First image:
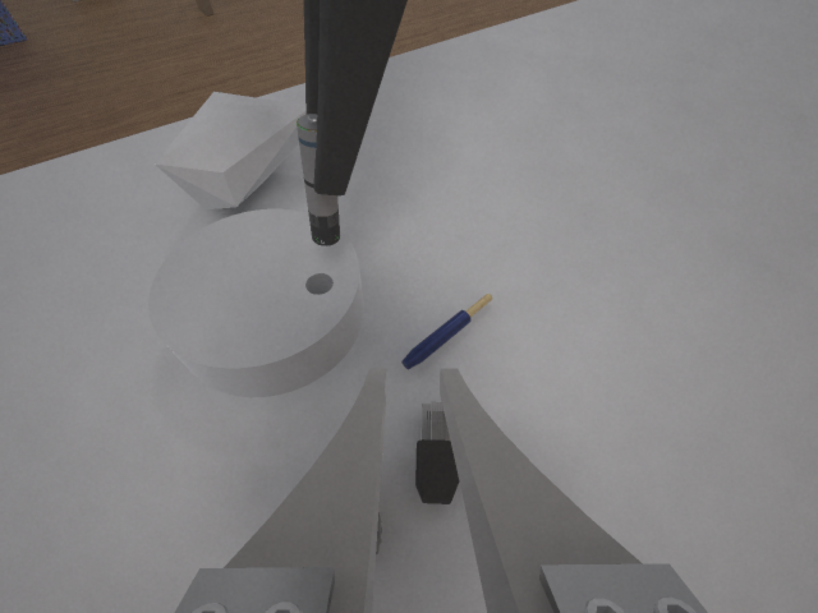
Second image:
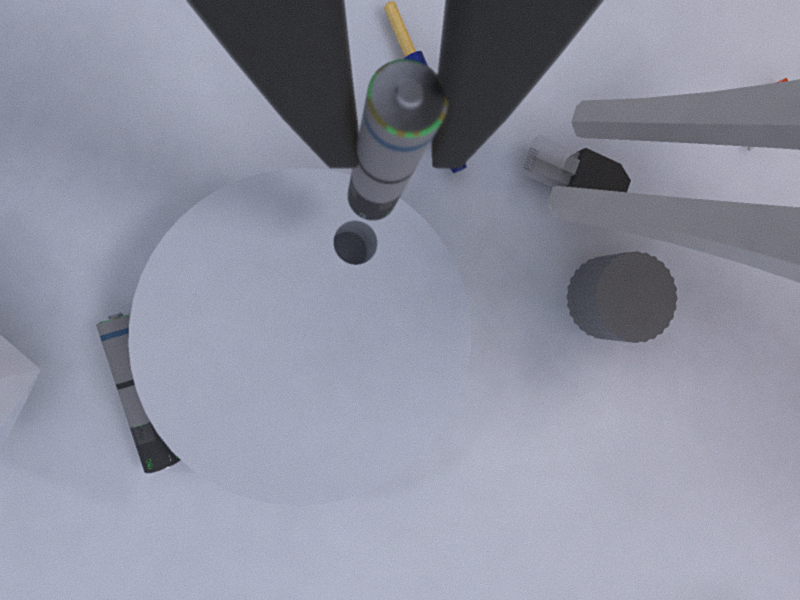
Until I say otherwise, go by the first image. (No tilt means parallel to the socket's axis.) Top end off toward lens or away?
away
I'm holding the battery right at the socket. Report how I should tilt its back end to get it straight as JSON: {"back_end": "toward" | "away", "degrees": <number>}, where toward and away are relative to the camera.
{"back_end": "toward", "degrees": 2}
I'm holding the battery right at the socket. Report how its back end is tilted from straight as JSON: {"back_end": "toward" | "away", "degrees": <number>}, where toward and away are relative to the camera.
{"back_end": "away", "degrees": 2}
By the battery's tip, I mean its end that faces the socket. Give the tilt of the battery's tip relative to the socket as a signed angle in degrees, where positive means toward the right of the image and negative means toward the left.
-5°
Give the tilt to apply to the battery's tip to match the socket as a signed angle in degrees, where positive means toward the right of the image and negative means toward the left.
+5°
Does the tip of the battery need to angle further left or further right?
Further right
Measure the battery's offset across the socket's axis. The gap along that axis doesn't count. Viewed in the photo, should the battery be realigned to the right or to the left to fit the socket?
Left
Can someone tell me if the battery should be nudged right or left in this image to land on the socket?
It should be nudged left.
